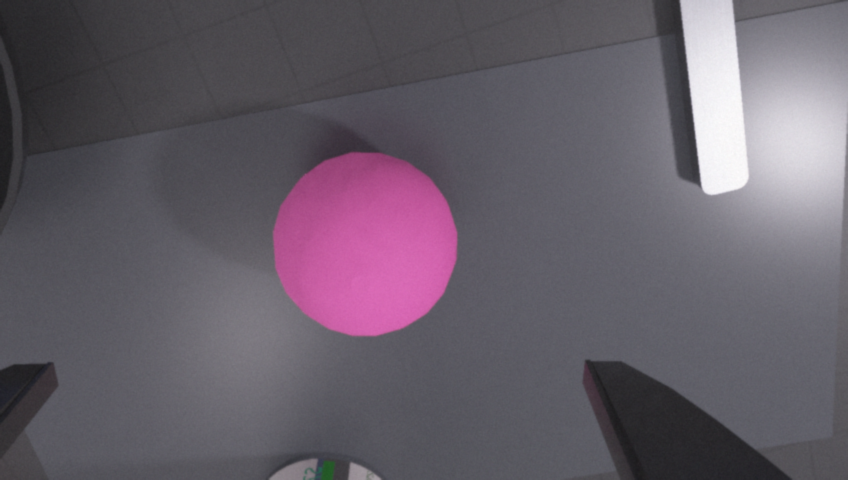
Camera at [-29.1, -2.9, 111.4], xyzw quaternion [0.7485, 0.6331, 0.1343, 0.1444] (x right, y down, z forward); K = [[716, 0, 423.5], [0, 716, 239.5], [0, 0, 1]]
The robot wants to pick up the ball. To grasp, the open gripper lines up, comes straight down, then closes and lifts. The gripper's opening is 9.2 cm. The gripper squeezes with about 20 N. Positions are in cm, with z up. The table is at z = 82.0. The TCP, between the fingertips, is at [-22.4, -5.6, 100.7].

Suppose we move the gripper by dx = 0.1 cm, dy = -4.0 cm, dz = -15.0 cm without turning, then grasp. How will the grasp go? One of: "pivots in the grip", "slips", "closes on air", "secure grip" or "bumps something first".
bumps something first

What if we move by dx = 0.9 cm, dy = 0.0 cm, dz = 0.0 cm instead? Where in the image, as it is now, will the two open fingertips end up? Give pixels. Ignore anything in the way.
[75, 417] and [587, 414]

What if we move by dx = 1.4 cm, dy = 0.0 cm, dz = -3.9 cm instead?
[155, 330] and [550, 328]

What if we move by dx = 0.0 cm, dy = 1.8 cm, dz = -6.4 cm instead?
[238, 222] and [595, 222]

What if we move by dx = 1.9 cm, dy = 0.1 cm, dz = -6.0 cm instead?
[191, 304] and [542, 303]

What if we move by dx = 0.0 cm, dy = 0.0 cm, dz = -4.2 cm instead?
[139, 269] and [542, 269]

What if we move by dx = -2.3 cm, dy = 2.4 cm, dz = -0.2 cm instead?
[153, 223] and [714, 223]

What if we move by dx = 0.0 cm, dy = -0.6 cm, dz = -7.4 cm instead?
[162, 222] and [501, 222]
